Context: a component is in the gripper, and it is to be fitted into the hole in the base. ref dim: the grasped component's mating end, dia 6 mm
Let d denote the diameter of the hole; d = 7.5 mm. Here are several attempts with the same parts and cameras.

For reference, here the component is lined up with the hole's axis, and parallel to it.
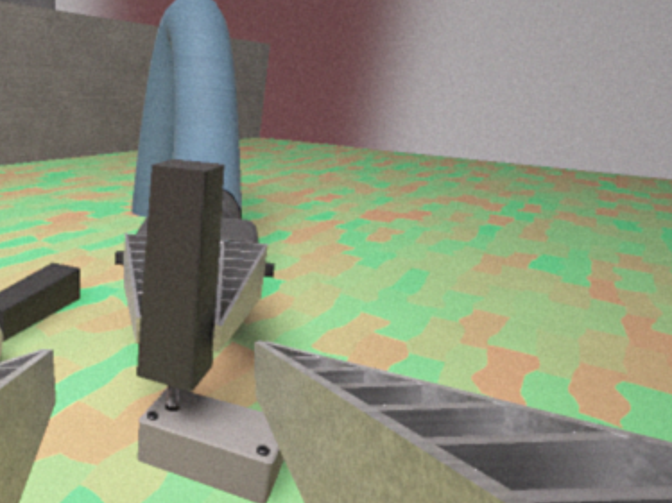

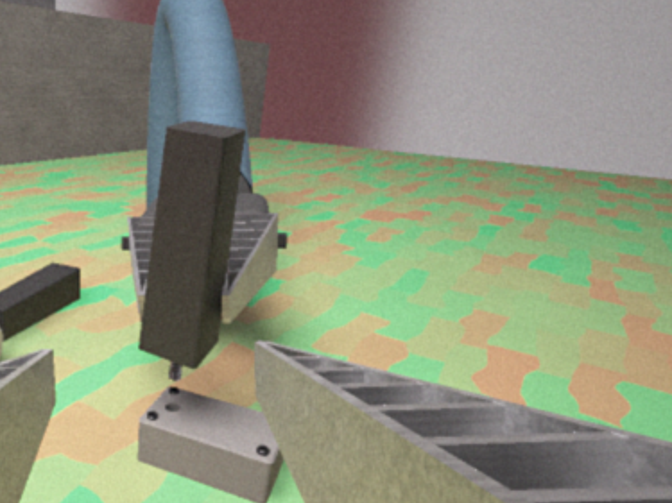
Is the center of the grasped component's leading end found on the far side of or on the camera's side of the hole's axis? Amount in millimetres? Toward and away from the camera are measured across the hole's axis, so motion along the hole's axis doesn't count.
Camera's side, 3 mm
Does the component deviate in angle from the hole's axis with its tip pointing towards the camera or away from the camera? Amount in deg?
Away, 5°
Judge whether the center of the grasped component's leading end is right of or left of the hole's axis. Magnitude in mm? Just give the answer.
0 mm
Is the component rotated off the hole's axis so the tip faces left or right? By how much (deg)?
Left, 3°
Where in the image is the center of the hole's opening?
(172, 407)

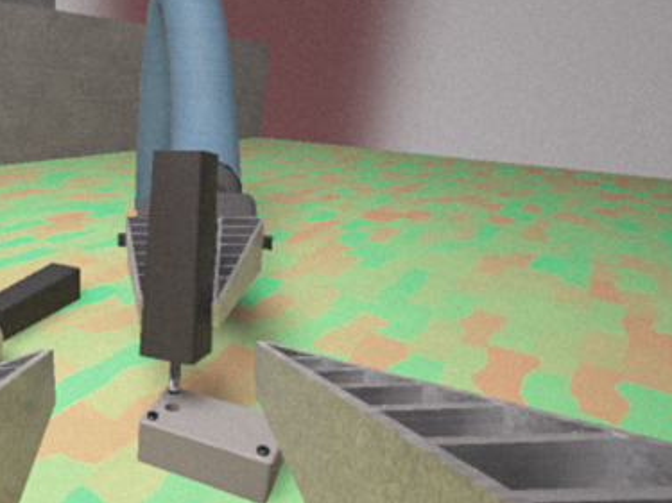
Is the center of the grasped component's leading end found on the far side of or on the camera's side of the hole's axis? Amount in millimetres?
Far side, 8 mm
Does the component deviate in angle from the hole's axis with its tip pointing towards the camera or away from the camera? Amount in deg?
Towards, 11°
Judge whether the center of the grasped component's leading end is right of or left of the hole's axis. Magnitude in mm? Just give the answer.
0 mm
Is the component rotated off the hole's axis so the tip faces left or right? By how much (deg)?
Right, 1°
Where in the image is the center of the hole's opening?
(172, 407)

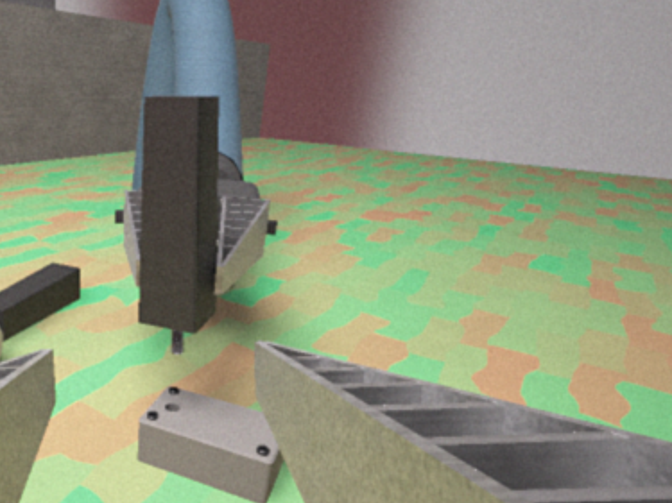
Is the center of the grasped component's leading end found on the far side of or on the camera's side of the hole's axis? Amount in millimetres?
Far side, 5 mm
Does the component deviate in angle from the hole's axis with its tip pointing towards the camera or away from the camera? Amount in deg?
0°
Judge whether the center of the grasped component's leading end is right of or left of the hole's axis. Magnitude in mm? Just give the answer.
0 mm
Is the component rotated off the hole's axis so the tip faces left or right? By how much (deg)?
Right, 2°
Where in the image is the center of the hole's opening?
(172, 407)

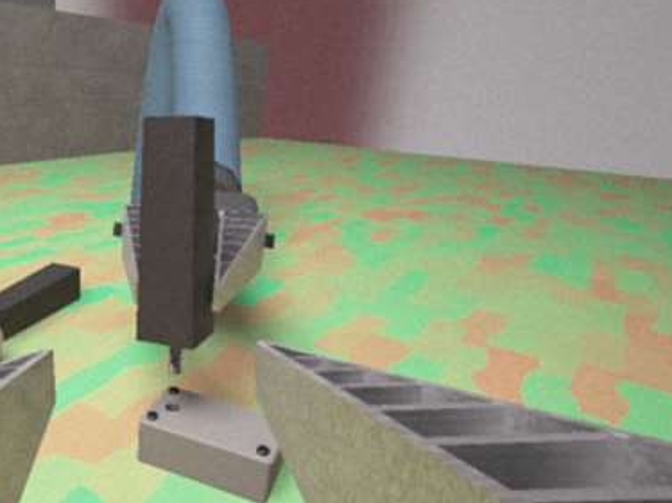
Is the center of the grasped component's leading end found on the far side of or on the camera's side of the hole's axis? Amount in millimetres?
Camera's side, 2 mm
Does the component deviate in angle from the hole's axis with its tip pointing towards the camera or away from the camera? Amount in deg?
Towards, 7°
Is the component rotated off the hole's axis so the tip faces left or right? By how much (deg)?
Right, 3°
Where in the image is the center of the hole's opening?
(172, 407)

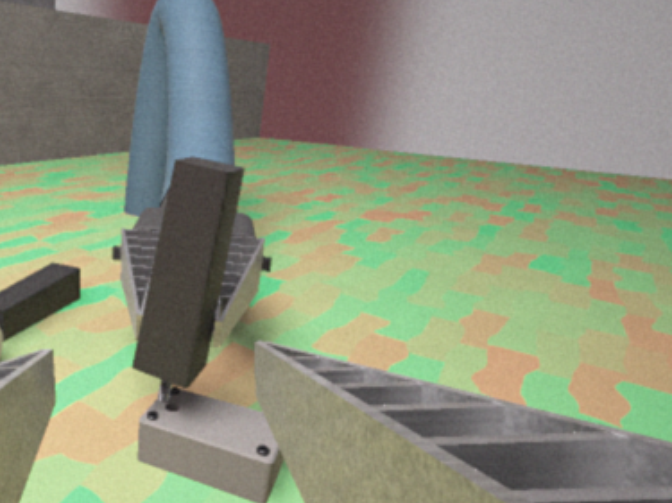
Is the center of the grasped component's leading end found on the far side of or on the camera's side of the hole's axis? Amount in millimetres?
Far side, 2 mm
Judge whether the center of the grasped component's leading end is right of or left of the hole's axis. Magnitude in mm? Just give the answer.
Left, 5 mm
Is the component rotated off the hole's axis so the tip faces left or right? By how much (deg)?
Left, 7°
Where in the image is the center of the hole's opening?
(172, 407)

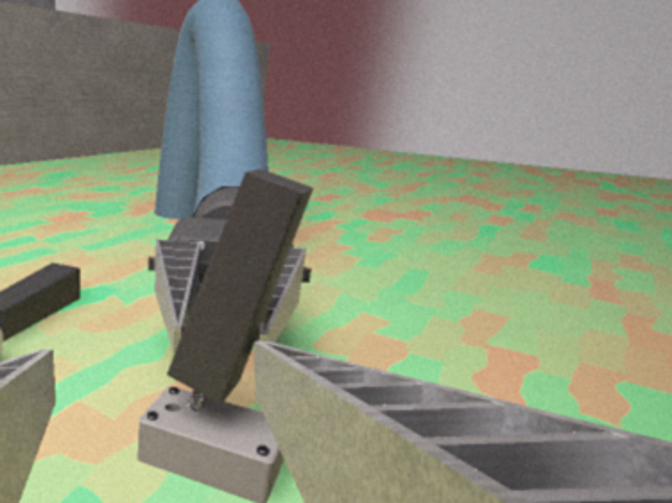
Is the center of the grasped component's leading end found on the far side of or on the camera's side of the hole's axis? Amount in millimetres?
Camera's side, 2 mm
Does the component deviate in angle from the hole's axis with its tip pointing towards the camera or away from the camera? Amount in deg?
Away, 2°
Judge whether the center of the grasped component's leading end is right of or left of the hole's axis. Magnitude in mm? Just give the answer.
Right, 10 mm
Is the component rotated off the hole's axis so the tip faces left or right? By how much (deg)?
Left, 14°
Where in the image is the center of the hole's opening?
(172, 407)

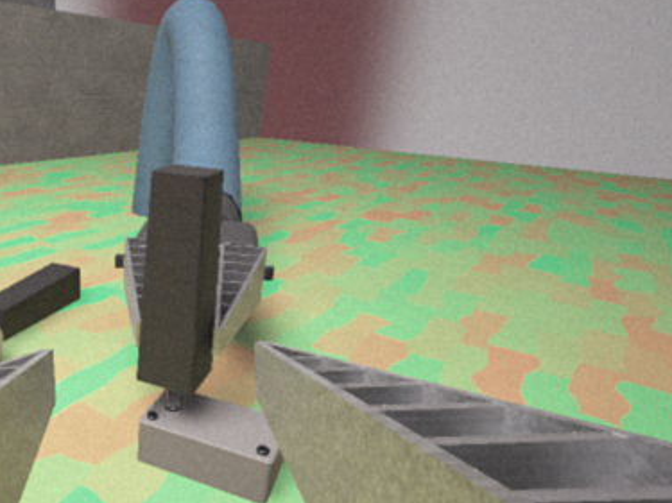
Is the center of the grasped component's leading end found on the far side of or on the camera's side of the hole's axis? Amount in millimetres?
0 mm
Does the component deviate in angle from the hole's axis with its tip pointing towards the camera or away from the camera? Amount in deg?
0°
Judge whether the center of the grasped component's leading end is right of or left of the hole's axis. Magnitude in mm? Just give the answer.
0 mm
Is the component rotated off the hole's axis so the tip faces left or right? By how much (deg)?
0°
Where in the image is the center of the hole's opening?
(172, 407)
